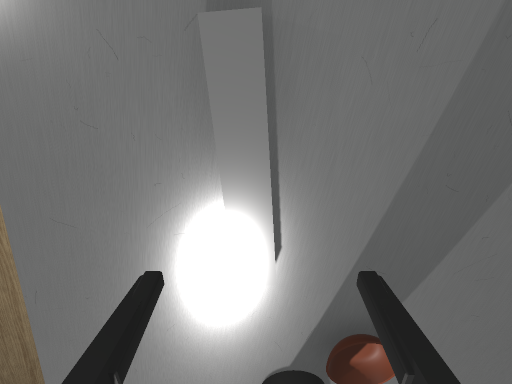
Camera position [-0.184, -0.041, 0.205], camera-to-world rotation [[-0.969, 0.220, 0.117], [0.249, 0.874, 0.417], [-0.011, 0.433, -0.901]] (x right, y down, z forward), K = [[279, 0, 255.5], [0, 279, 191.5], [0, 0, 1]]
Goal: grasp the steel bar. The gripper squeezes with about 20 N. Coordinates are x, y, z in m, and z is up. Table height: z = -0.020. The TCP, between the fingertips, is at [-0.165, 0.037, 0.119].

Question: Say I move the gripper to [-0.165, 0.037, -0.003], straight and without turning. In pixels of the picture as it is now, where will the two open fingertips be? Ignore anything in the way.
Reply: [210, 169] and [308, 169]

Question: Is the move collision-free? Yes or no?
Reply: Yes
